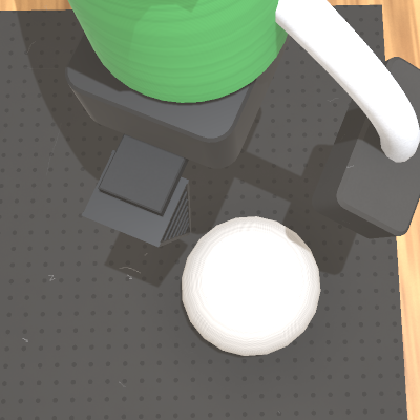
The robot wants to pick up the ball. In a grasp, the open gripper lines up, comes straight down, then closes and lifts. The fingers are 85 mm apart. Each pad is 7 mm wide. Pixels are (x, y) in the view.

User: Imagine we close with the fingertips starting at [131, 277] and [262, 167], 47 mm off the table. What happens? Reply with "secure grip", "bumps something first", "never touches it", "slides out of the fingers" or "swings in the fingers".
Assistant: never touches it
